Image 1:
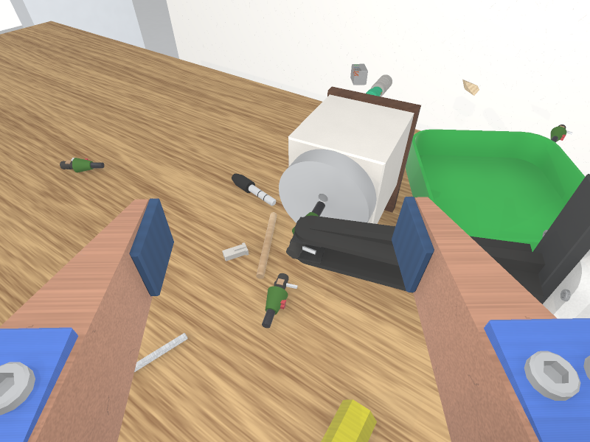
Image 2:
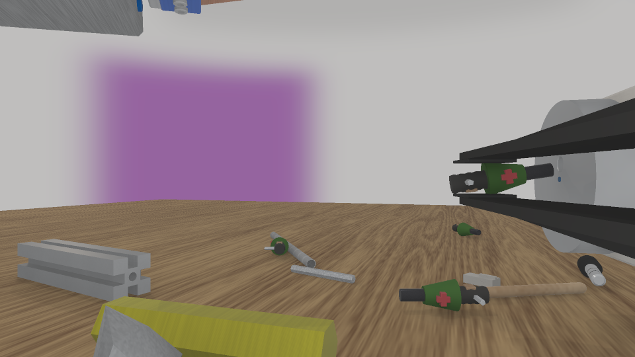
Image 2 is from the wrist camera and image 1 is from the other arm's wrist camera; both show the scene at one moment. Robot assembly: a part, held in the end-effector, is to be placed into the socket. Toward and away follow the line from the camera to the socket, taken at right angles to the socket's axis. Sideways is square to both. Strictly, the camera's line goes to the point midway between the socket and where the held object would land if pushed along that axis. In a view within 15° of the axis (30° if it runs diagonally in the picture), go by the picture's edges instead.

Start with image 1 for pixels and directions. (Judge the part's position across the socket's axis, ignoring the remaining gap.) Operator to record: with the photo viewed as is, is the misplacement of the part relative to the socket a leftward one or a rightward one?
Rightward

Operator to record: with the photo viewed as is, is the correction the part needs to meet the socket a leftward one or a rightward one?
Leftward

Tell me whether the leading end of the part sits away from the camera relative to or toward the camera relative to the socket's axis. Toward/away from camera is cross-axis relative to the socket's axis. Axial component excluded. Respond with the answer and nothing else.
Away

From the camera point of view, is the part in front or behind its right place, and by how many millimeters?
Behind, 1.9 mm

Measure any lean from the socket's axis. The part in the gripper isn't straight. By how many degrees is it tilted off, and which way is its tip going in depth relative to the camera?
8°, tip toward the camera
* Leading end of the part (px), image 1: (321, 204)
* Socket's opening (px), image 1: (322, 198)
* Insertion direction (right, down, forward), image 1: [0.46, -0.62, 0.63]
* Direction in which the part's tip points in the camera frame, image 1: [0.45, -0.73, 0.52]
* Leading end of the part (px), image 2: (551, 169)
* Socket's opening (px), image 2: (560, 164)
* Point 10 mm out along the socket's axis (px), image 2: (532, 164)
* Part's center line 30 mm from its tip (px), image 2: (471, 181)
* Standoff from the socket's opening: 3.3 mm
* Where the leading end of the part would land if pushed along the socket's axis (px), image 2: (560, 169)
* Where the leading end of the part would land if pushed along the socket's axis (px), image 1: (323, 201)
